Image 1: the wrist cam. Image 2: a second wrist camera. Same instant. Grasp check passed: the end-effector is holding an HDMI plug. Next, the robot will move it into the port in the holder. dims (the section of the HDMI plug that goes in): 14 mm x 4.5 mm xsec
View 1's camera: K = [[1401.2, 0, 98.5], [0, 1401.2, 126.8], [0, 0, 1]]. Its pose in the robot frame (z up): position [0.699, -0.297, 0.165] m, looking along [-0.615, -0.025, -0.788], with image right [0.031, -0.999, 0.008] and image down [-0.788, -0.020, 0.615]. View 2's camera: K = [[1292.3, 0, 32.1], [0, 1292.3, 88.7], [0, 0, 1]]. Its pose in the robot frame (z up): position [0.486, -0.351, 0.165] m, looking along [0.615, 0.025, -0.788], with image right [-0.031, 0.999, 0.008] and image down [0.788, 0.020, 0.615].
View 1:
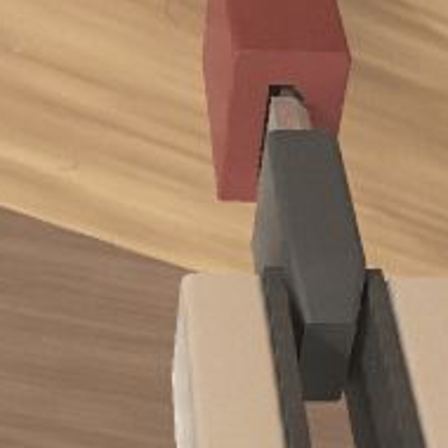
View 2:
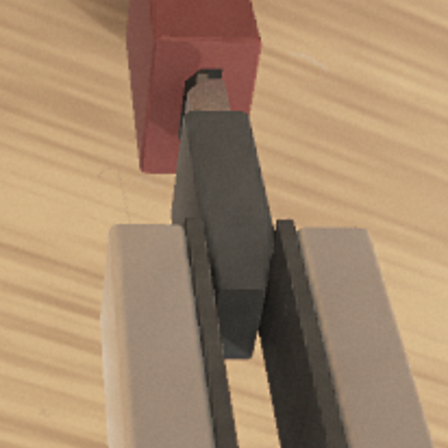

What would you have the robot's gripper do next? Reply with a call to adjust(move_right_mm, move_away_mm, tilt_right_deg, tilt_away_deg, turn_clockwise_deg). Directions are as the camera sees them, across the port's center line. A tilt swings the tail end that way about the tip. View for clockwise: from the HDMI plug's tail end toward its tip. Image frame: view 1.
adjust(0.0, 0.0, 0, 0, 0)
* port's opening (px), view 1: (282, 132)
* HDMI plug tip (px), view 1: (283, 141)
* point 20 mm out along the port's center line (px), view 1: (302, 243)
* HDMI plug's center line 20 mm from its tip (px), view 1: (304, 255)
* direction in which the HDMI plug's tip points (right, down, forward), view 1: [-0.01, -0.61, 0.79]
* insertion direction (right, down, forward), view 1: [-0.01, -0.62, 0.79]
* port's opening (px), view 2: (198, 110)
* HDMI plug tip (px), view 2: (200, 119)
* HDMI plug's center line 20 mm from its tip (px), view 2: (218, 225)
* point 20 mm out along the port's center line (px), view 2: (216, 213)
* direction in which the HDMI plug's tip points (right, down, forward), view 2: [-0.01, -0.62, 0.79]
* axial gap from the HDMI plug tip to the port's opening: 1.9 mm
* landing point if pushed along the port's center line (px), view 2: (199, 110)
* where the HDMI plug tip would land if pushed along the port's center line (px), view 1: (282, 132)
